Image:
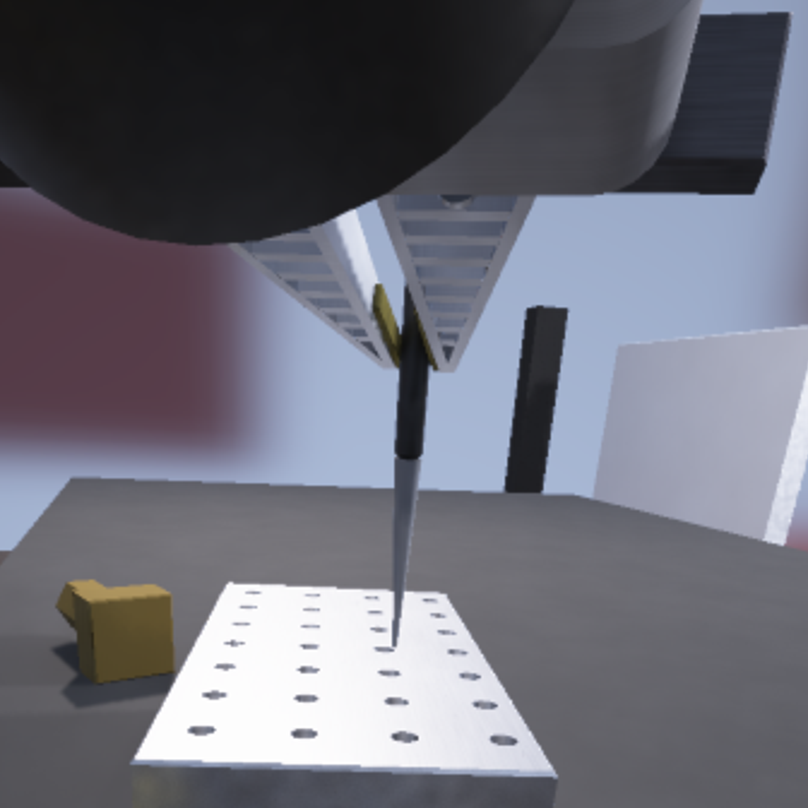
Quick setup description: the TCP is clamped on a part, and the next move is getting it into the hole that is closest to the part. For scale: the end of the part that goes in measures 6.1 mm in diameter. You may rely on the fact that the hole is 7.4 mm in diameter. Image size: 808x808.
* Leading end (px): [394, 646]
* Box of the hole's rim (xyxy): [390, 731, 419, 742]
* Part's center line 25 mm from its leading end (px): [402, 543]
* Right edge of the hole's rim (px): [419, 738]
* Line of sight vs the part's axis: 71°
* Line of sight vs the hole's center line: 67°
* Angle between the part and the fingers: 69°
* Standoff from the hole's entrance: 23.2 mm
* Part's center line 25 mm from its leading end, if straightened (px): [402, 542]
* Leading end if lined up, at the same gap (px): [411, 649]
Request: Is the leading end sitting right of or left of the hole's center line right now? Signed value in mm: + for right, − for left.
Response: -4.2
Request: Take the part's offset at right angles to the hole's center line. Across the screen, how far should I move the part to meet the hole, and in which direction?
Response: 4.2 mm to the right
